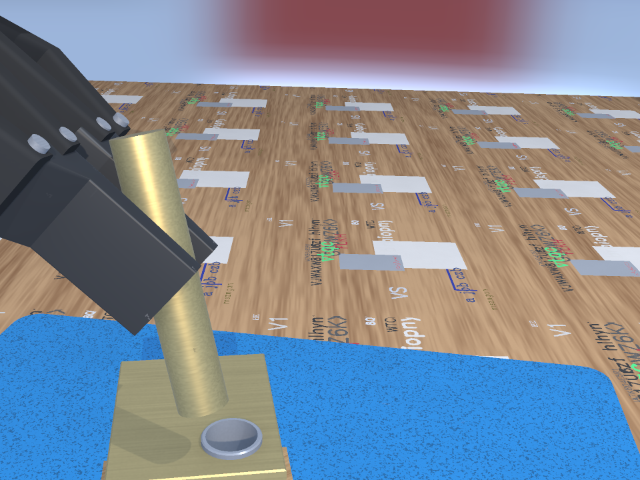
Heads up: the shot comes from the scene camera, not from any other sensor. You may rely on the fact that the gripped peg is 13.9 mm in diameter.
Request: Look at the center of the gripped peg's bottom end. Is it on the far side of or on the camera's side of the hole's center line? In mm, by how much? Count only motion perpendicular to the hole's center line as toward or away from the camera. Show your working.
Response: Lower end at (203, 405), hole at (231, 435)
Gap along the axis ≈ 17.8 mm
Pushed straight in, it lands at (204, 459)
Its miss has a component of 22.9 px towards the camera
Scale that way ≈ 2.19 px/mm
Offset = 22.9 / 2.19 = 10.5 mm
Final answer: camera's side, 10.5 mm

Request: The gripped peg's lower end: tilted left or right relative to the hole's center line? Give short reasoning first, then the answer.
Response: Lower end at (203, 405)
50 mm back along its center line: (159, 227)
If it were straight, that would be at (198, 232)
The difference has a component of 40.3 px left
At about 4.07 px/mm, that's 40.3 / 4.07 = 9.9 mm
Its back end leans asin(9.9 / 50) = 11° that way, so its lower end points right
Final answer: right

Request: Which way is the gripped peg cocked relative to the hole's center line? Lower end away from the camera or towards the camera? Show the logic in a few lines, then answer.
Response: If it were straight, the gripped peg would be seen about 56° from end-on
It's seen about 67° from end-on
Its back end leans 67 - 56 = 11° away from the camera, so its lower end points towards the camera
Final answer: towards

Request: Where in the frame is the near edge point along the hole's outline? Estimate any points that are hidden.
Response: (232, 451)

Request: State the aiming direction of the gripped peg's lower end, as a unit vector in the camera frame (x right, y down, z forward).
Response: [0.19, 0.96, 0.23]
